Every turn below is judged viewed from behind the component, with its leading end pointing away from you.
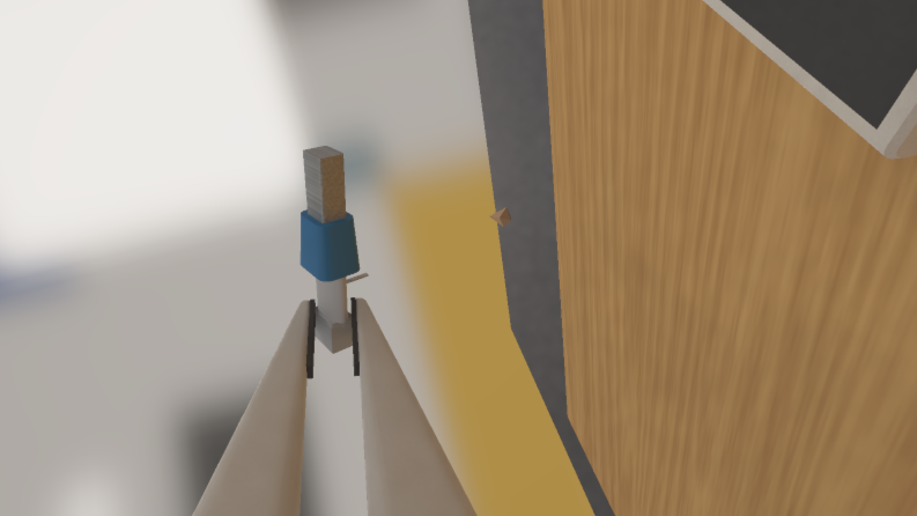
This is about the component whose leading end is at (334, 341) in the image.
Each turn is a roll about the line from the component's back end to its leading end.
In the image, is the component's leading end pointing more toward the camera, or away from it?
away
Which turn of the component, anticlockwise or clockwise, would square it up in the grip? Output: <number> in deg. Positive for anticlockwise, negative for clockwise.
-31
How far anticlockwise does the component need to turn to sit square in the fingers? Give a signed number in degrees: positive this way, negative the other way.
-31
